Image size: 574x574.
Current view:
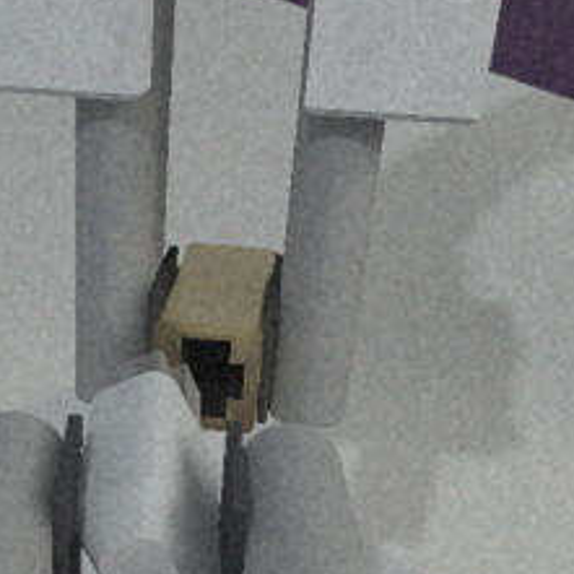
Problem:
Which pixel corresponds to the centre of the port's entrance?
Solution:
(204, 378)

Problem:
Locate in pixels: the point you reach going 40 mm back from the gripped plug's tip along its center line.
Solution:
(149, 540)

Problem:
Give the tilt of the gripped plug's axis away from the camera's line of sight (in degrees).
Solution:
24 degrees

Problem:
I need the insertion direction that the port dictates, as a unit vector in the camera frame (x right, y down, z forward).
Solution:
[0.14, -0.51, 0.85]

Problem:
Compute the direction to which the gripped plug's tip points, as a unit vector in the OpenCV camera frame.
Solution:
[0.01, -0.53, 0.85]

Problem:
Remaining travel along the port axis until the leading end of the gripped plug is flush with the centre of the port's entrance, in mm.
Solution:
6 mm

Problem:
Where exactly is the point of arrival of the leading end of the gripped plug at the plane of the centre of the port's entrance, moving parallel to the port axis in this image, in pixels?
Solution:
(162, 374)

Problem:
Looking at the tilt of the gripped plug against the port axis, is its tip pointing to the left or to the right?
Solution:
Left

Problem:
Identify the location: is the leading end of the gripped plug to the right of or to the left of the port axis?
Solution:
Left

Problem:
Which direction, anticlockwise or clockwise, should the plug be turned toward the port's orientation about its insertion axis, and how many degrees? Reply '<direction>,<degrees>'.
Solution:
clockwise,27

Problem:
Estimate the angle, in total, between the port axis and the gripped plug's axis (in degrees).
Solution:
7 degrees
